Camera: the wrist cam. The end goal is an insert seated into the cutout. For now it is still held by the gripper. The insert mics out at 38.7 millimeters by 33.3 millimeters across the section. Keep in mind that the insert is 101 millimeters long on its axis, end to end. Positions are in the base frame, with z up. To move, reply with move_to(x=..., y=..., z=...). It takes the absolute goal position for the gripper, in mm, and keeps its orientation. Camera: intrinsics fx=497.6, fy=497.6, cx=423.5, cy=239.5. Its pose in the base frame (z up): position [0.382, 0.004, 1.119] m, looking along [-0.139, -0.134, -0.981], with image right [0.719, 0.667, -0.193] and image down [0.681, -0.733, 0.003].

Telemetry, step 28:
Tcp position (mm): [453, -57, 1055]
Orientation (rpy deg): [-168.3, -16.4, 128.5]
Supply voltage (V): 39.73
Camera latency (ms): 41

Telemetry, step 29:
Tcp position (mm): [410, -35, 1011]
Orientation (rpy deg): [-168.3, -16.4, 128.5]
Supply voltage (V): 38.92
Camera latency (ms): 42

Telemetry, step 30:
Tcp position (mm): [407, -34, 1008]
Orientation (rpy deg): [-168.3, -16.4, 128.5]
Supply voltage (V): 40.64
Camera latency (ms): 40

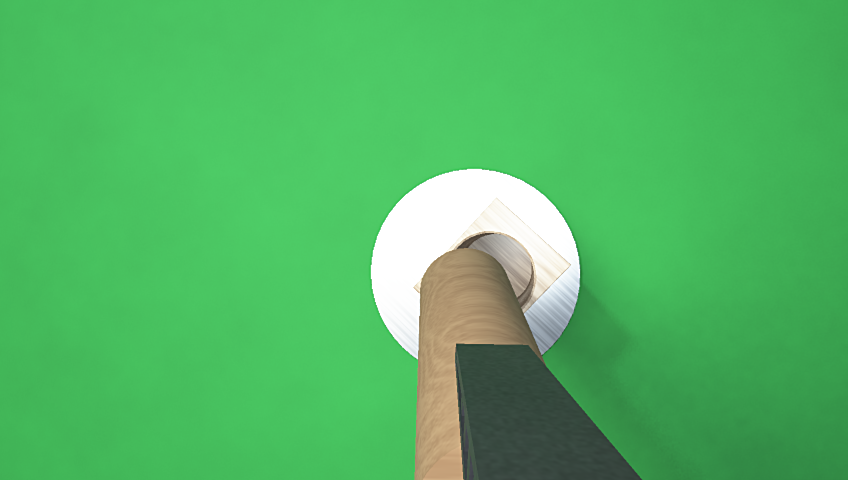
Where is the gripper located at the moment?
[407, -34, 1008]
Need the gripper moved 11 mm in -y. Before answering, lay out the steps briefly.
Now at [407, -34, 1008]
Move by [0, -11, 0]
x: 407 + 0 = 407
y: -34 - 11 = -45
z: 1008 + 0 = 1008
So: move_to(x=407, y=-45, z=1008)
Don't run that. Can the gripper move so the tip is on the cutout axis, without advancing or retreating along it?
move_to(x=410, y=-25, z=1008)
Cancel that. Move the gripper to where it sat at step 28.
move_to(x=453, y=-57, z=1055)
